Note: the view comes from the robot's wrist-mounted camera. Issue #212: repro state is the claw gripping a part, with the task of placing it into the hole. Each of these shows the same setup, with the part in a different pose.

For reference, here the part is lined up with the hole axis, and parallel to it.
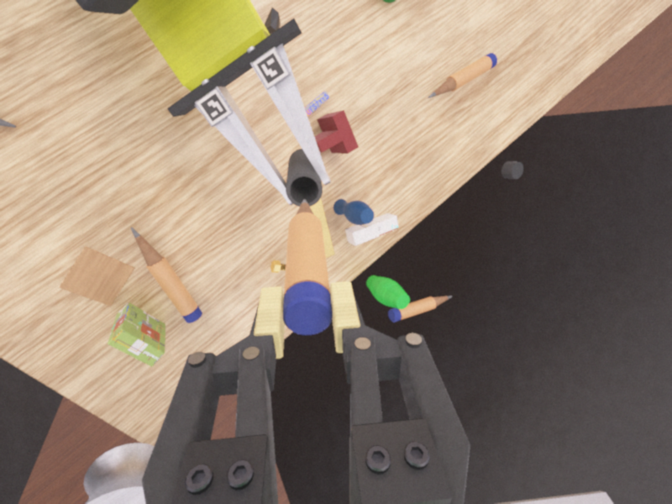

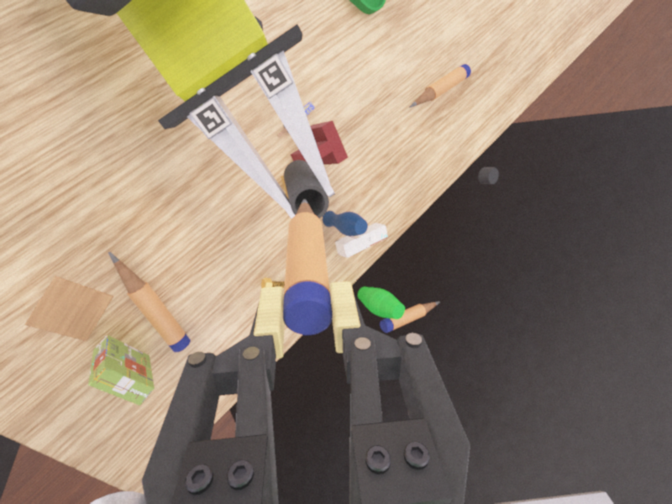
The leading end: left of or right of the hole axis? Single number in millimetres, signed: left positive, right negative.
3
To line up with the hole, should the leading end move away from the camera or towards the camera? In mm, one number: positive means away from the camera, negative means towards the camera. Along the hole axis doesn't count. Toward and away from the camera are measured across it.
4
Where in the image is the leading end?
x=304, y=200
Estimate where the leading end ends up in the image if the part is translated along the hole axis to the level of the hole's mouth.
x=304, y=199
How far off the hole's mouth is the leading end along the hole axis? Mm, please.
2 mm
